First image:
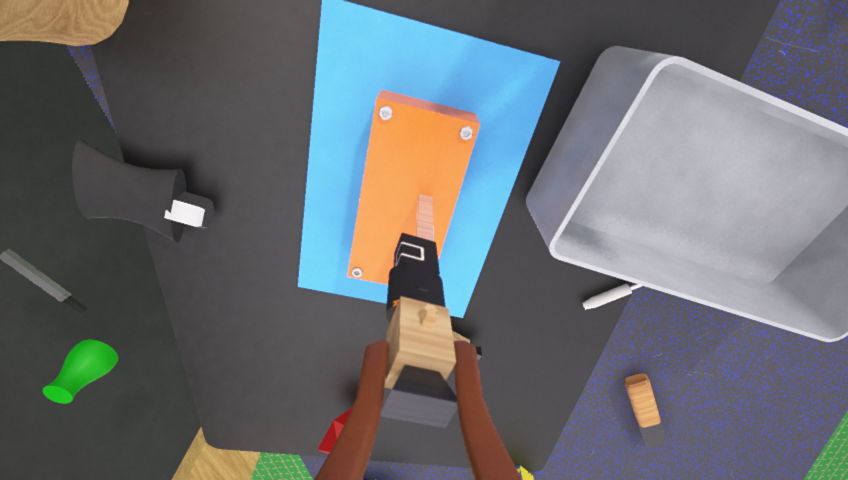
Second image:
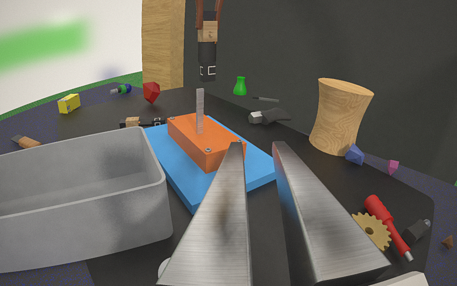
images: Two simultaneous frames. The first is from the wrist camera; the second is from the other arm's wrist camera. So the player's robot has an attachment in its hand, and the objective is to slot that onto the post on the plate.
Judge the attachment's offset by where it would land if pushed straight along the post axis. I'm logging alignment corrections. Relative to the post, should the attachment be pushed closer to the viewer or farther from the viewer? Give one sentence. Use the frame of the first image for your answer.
It should be pushed farther from the viewer.
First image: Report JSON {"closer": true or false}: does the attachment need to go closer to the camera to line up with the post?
{"closer": false}
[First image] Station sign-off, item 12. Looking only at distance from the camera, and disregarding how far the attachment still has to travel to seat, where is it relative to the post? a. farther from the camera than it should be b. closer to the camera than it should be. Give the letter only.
b
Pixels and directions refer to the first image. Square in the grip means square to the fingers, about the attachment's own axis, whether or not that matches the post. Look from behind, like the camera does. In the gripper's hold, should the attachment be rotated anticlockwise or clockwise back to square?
It should be rotated anticlockwise by 19.6 degrees.
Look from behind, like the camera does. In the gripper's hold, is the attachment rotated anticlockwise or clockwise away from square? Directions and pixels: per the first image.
It's rotated clockwise by 19.6 degrees.
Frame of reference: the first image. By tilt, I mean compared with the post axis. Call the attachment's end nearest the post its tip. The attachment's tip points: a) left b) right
a
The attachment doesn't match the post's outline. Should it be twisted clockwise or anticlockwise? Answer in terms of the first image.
anticlockwise
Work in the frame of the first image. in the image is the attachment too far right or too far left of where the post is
too far left
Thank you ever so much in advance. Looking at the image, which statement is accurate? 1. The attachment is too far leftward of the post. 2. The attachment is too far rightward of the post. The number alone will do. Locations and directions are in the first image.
1
